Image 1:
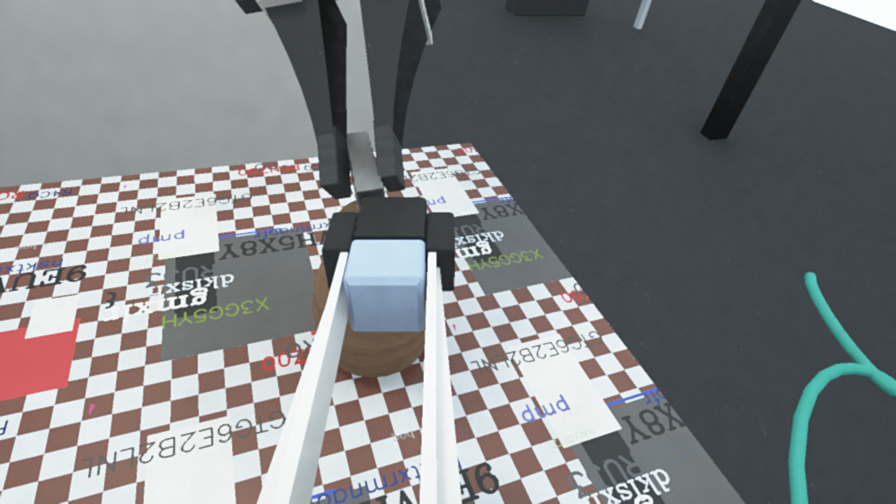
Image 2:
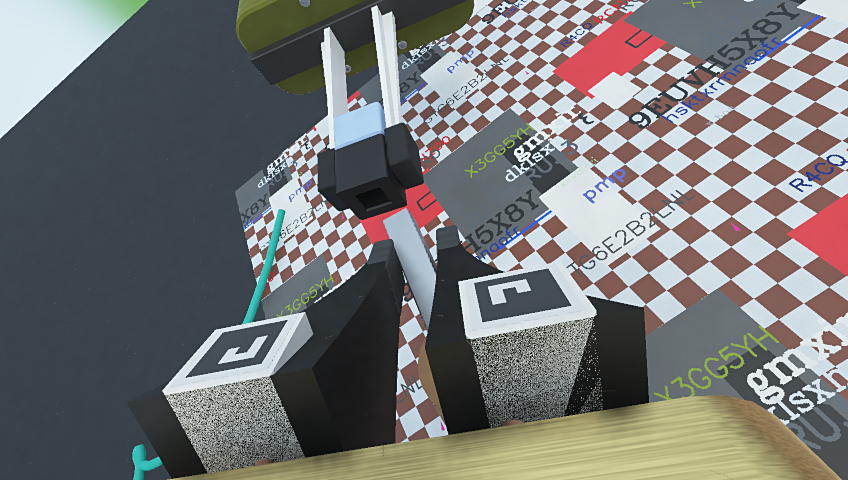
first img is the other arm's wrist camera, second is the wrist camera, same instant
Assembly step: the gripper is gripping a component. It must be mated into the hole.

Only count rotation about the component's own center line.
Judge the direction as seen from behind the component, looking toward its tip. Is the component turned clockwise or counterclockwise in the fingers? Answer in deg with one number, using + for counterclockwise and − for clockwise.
+9
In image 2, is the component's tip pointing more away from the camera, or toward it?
away
